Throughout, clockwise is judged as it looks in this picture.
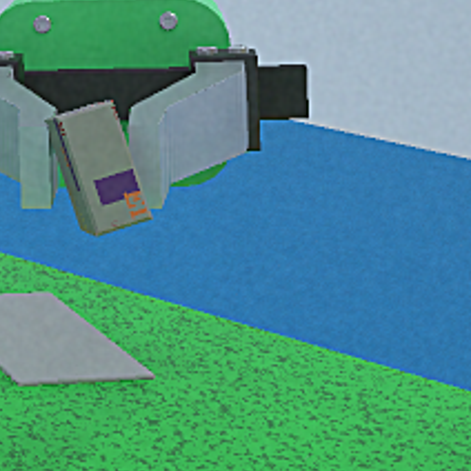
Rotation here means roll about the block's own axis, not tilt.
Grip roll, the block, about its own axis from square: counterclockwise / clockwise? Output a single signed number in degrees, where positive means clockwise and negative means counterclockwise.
-17.0
